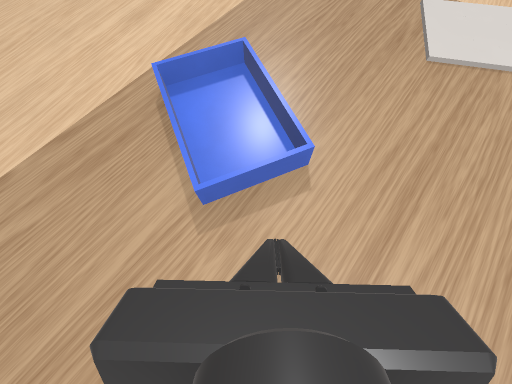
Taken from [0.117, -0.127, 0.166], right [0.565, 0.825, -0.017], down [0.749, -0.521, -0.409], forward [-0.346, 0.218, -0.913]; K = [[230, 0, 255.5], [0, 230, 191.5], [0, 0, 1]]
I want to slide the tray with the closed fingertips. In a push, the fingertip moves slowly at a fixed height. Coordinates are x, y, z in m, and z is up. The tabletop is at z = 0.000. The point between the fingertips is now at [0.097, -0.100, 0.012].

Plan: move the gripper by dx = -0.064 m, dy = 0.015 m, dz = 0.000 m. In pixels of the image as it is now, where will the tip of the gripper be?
[242, 163]

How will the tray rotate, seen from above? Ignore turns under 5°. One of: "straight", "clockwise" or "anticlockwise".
straight
